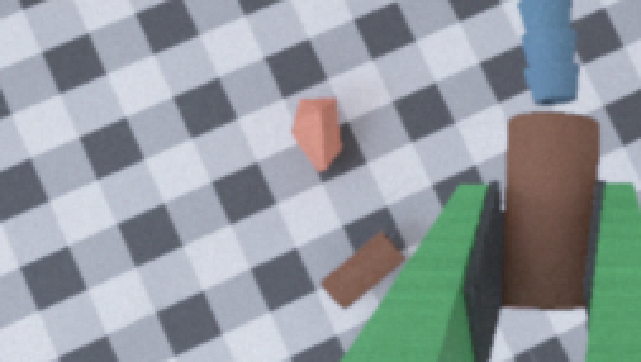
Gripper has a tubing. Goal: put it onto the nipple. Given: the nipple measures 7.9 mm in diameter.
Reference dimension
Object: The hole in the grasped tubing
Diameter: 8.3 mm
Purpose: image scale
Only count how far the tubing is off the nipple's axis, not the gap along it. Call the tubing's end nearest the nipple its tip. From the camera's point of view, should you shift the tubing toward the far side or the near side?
The far side

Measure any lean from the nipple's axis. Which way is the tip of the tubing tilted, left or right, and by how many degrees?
Right, 8 degrees
